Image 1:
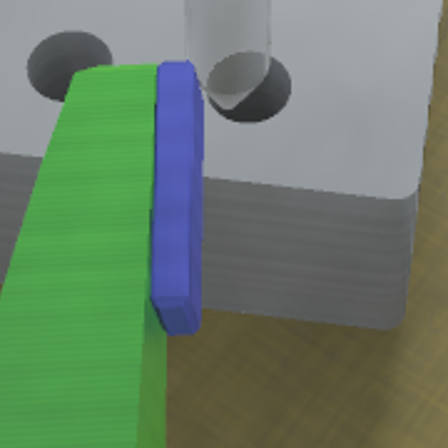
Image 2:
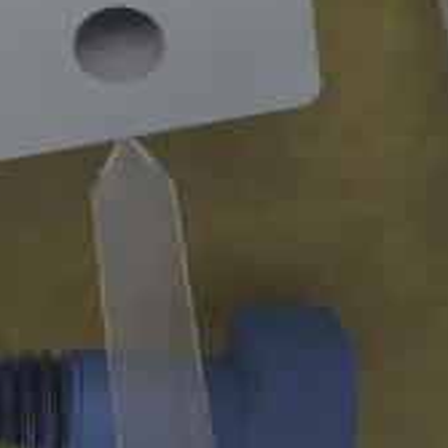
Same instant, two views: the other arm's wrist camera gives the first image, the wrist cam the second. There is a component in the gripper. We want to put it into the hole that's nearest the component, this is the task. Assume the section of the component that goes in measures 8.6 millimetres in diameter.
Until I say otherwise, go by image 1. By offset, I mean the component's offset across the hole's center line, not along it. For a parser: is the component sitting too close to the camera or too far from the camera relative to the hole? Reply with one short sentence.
It is too close to the camera.
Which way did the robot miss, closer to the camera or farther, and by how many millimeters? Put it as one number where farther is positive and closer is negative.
-6 mm
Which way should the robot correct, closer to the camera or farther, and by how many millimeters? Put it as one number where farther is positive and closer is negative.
+6 mm
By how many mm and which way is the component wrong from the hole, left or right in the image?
2 mm left
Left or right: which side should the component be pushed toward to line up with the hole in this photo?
right
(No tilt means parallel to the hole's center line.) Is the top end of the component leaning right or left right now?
Right
